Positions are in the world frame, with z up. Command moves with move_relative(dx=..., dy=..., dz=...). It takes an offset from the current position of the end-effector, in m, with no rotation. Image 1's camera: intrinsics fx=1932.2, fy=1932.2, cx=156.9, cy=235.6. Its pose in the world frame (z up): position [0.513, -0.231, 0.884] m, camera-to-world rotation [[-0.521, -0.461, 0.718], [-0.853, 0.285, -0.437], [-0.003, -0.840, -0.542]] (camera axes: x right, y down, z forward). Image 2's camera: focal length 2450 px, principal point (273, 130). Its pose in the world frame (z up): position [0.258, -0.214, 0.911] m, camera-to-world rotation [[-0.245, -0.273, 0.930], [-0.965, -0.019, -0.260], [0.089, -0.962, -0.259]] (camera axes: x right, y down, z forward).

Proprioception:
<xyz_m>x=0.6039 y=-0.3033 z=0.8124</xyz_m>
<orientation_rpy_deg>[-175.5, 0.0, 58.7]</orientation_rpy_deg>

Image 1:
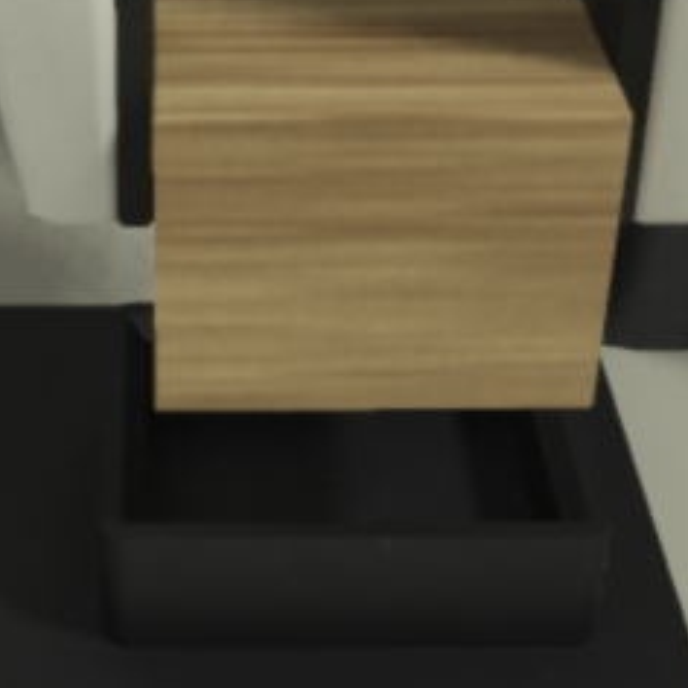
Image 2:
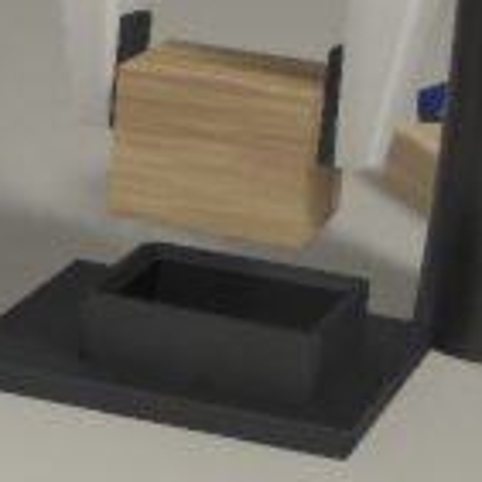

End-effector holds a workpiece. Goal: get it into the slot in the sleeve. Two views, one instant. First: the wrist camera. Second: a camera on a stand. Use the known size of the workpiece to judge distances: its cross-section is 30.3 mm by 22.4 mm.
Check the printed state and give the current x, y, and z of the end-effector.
x=0.6039 y=-0.3033 z=0.8124
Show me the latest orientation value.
[-175.5, 0.0, 58.7]
